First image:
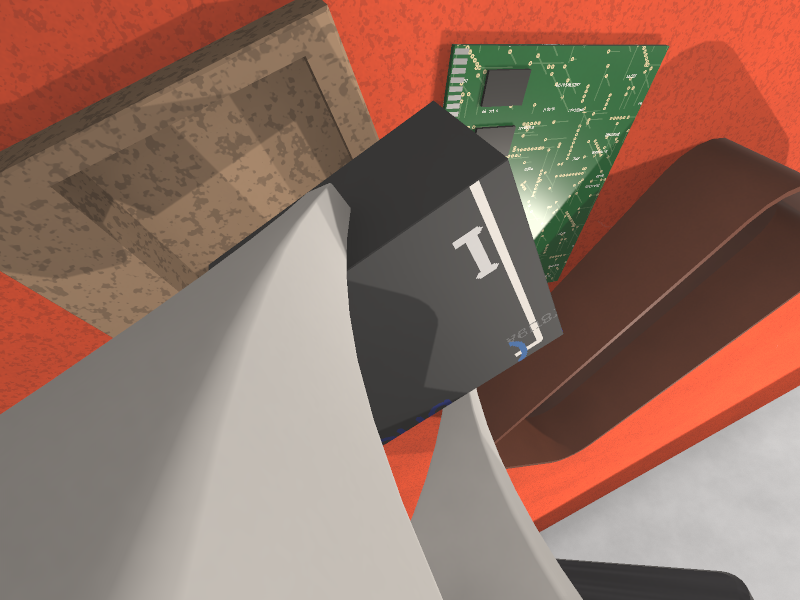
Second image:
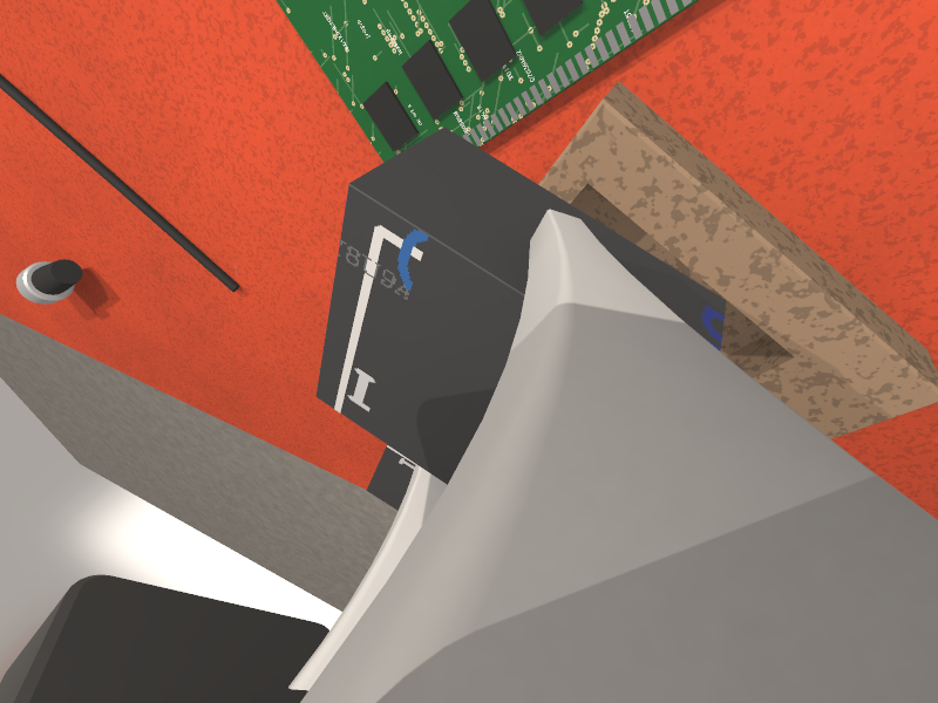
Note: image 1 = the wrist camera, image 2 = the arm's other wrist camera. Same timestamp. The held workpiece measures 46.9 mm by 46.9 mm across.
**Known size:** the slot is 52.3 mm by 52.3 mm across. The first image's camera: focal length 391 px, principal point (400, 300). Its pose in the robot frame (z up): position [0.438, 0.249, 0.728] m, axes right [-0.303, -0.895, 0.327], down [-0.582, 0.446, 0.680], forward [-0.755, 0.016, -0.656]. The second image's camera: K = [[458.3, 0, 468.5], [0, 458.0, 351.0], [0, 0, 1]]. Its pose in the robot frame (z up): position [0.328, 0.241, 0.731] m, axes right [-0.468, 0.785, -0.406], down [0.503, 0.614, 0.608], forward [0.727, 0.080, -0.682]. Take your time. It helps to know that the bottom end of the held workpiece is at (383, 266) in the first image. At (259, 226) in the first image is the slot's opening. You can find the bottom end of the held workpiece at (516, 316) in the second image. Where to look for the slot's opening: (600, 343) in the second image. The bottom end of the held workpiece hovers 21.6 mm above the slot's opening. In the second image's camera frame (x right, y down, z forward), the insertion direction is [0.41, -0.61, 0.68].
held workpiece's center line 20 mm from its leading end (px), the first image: (418, 334)
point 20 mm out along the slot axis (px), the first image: (269, 282)
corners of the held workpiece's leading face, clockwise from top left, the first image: (208, 264), (433, 100), (506, 268), (352, 368)
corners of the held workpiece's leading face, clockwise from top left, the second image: (445, 126), (726, 300), (564, 444), (383, 327)
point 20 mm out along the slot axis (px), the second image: (579, 403)
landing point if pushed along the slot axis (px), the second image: (550, 260)
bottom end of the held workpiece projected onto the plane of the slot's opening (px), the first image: (357, 212)

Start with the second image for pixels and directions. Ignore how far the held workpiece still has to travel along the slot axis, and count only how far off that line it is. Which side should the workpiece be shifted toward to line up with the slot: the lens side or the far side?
the far side

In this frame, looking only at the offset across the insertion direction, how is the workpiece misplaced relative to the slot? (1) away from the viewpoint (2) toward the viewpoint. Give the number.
2

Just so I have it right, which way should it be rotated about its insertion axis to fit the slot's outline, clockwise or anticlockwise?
Clockwise

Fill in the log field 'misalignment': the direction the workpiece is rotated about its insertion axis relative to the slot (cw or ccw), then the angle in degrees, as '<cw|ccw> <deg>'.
ccw 9

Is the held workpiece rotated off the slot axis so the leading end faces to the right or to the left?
right

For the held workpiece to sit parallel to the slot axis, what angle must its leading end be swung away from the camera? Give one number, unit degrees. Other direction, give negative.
1
